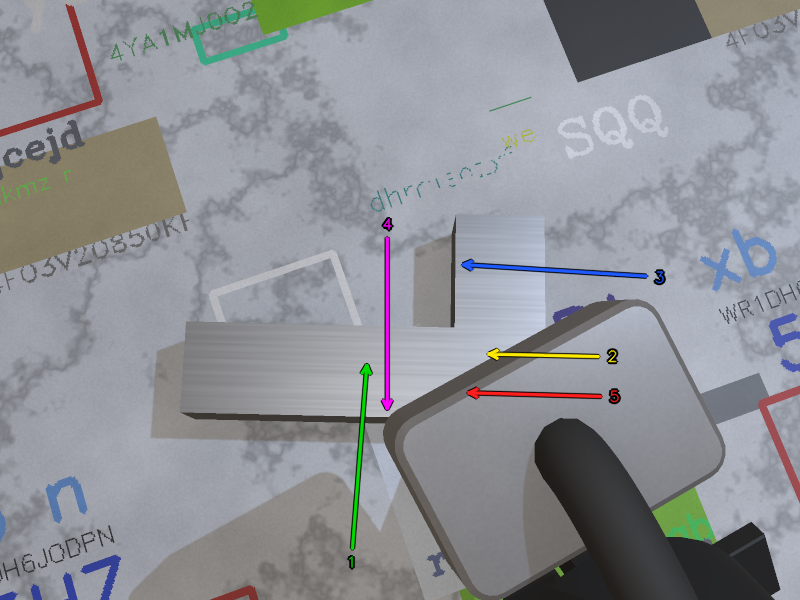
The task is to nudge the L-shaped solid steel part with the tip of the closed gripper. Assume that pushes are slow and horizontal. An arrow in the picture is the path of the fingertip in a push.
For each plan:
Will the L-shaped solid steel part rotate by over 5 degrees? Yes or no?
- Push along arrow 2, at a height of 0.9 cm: No
